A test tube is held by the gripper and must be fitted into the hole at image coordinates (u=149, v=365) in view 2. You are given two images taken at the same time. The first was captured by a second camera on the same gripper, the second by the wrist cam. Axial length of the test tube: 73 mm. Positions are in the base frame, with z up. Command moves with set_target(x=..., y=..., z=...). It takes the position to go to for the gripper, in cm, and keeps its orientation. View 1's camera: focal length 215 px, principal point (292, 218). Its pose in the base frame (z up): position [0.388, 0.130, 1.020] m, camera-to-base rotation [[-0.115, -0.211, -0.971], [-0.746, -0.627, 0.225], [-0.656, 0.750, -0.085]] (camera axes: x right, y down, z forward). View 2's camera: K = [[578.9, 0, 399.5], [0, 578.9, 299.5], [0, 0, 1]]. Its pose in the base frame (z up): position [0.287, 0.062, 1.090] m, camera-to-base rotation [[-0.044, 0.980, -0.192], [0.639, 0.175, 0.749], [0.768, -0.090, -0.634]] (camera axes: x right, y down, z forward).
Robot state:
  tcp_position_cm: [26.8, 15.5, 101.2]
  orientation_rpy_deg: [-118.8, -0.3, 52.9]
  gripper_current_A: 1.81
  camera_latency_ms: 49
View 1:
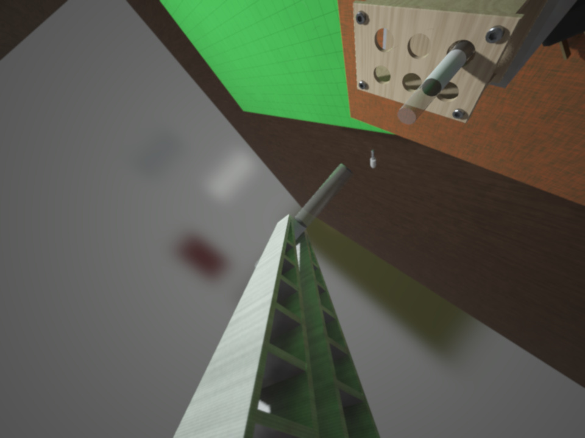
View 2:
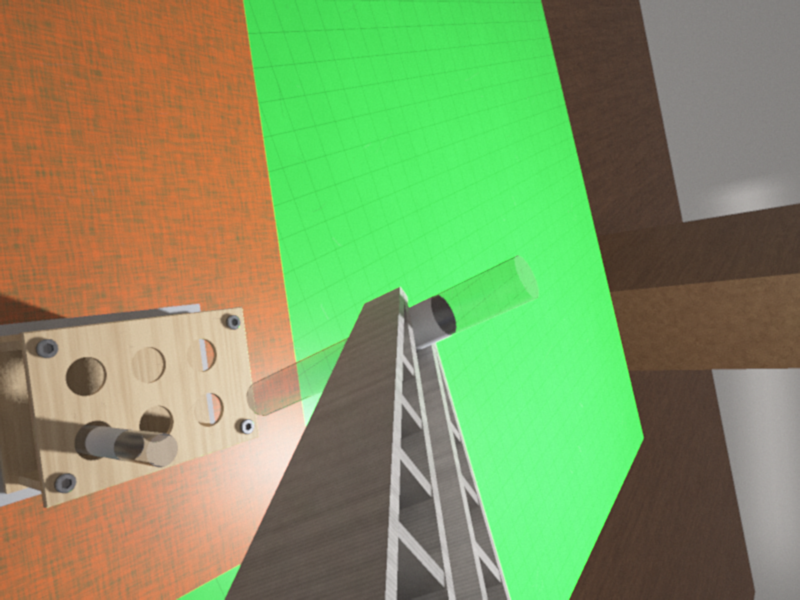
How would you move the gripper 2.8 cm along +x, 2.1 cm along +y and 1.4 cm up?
set_target(x=29.6, y=17.6, z=102.6)

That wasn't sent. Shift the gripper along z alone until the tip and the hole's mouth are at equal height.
set_target(x=26.8, y=15.5, z=94.3)
